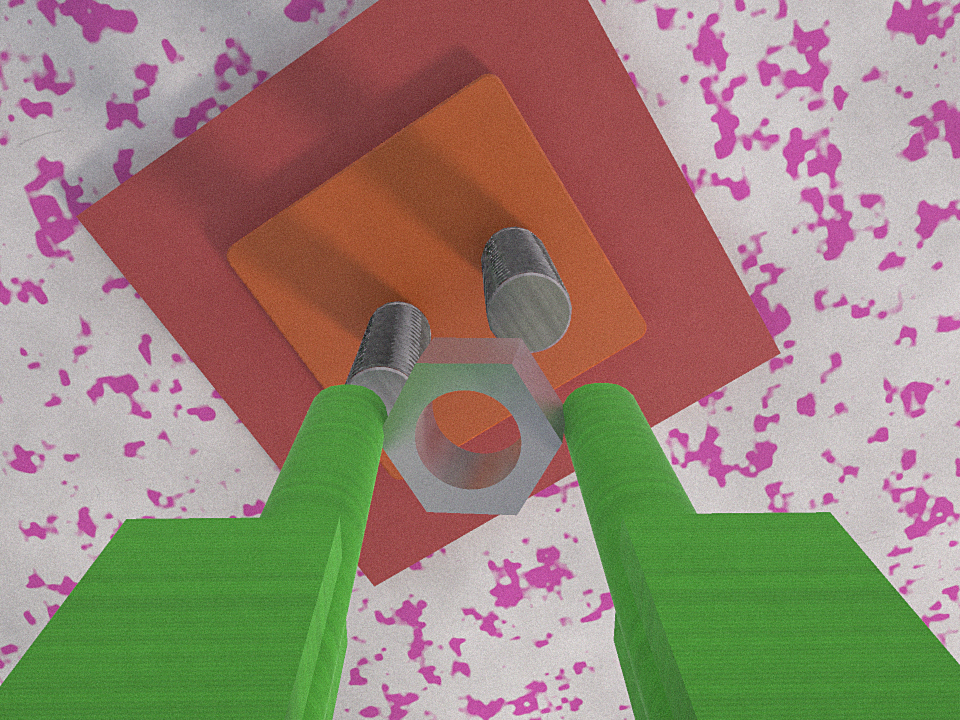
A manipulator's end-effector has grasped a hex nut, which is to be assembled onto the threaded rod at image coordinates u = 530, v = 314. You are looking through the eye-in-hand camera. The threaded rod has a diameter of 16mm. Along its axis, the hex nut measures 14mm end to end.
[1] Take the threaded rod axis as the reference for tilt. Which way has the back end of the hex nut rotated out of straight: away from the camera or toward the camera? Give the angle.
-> Toward the camera, 2°

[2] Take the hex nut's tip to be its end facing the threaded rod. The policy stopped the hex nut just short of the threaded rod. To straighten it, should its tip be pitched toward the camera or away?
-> Its tip should be pitched toward the camera.

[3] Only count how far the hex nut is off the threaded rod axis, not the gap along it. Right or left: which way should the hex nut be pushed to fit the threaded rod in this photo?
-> It should be pushed to the right.

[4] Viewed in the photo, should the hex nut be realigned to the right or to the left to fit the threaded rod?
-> Right

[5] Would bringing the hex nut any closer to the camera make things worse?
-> No

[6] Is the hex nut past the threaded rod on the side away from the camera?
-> Yes

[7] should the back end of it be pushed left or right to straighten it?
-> right

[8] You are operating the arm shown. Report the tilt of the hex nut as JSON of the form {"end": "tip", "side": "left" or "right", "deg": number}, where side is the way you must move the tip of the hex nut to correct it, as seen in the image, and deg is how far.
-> {"end": "tip", "side": "left", "deg": 10}

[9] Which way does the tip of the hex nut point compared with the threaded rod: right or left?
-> Right
